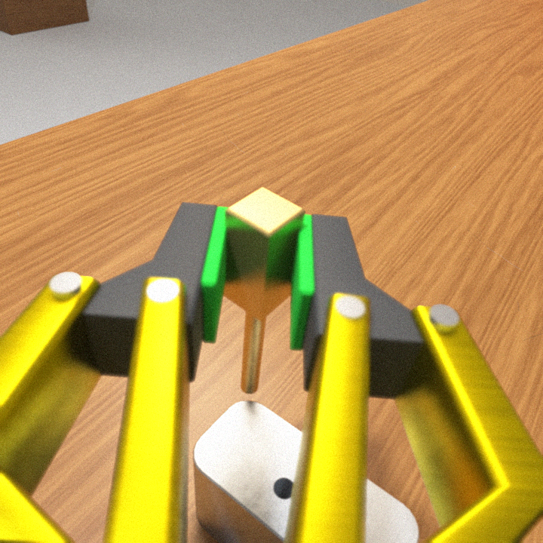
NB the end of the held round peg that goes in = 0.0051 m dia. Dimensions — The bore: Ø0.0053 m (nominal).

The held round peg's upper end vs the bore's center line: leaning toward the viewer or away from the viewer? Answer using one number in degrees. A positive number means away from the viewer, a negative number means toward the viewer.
-3.2
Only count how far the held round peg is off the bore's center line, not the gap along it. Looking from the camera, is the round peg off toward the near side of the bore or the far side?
Far side
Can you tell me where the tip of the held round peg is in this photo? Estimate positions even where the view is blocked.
(249, 387)
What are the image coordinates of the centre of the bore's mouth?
(284, 488)
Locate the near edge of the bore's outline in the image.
(283, 499)
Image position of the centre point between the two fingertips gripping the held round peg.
(262, 240)
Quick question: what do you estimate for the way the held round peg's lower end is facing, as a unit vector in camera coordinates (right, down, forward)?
[-0.08, 0.72, 0.69]
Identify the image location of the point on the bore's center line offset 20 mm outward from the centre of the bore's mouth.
(293, 445)
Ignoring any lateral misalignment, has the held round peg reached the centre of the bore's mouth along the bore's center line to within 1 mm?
yes
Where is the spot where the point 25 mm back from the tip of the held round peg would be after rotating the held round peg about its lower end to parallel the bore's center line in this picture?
(254, 327)
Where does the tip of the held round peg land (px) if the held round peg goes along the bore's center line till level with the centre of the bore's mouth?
(249, 387)
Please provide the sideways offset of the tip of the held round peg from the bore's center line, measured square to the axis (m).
0.0297
